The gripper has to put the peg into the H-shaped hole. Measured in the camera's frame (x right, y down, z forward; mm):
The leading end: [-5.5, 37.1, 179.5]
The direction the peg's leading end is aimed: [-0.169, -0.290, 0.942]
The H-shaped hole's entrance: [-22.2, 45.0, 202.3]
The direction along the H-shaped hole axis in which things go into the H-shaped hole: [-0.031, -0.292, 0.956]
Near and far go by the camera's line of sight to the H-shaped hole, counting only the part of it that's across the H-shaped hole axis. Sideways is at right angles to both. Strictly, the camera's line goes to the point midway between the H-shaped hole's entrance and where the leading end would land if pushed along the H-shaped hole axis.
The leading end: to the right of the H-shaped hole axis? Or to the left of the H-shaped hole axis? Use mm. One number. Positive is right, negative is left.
15
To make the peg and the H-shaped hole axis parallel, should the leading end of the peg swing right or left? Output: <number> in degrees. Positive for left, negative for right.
-7.9
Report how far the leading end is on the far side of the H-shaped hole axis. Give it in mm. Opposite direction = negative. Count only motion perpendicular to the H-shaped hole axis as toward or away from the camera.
-16
